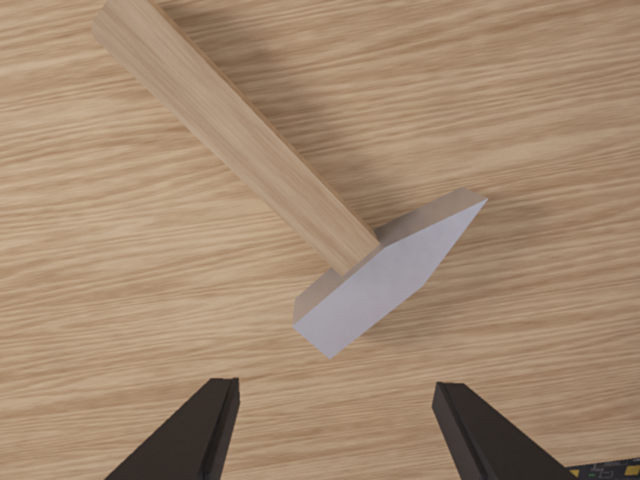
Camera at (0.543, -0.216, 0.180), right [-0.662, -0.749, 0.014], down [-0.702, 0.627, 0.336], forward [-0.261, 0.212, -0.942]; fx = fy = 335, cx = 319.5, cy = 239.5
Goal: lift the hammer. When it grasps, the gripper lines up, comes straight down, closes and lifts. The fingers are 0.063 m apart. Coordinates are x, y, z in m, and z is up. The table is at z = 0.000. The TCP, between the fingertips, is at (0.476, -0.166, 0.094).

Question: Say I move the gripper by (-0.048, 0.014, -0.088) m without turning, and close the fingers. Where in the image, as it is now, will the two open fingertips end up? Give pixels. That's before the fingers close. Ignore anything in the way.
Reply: (310, 340) and (411, 342)

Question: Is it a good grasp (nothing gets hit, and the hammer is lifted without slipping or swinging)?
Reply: No.
